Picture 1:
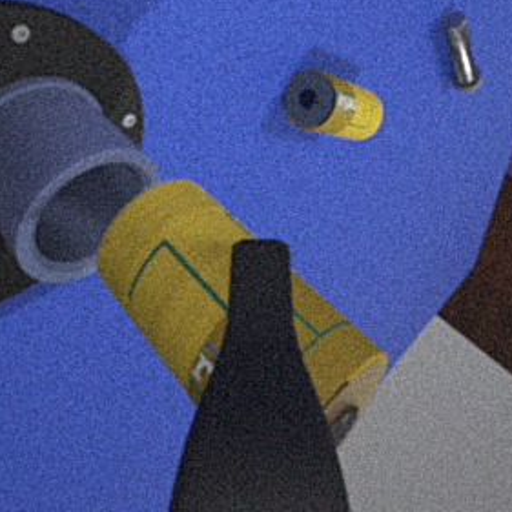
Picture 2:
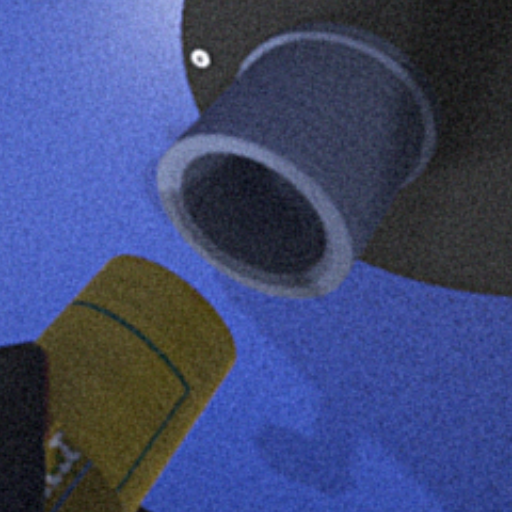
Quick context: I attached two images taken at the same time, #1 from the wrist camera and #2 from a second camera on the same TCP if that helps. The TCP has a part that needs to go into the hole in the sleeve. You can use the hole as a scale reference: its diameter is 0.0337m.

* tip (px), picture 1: [154, 233]
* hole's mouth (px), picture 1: [96, 217]
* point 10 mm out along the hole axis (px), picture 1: [113, 238]
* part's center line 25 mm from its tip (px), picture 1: [214, 298]
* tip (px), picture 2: [167, 312]
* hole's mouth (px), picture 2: [243, 221]
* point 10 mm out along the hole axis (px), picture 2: [219, 251]
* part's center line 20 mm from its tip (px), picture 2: [110, 383]
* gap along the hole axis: 23.1 mm
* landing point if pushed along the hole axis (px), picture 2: [222, 242]
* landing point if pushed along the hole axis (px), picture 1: [109, 184]
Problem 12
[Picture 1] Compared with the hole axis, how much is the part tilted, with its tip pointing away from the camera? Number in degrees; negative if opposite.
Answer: 0
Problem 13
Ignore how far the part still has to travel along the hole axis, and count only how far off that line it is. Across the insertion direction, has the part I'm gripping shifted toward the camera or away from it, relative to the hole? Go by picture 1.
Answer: It has shifted toward the camera.
